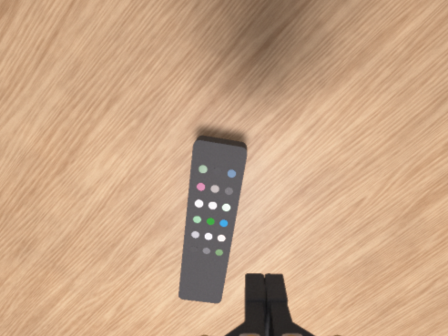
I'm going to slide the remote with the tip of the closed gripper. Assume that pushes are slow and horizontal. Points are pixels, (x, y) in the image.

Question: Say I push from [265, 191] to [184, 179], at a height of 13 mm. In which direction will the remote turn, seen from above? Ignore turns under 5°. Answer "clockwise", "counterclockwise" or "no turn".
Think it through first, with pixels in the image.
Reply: In the image, it goes mostly left.
The center of mass is at [209, 227].
The push's line passes above the center of mass.
Pushing left, above the center of mass, turns it counterclockwise.
Answer: counterclockwise
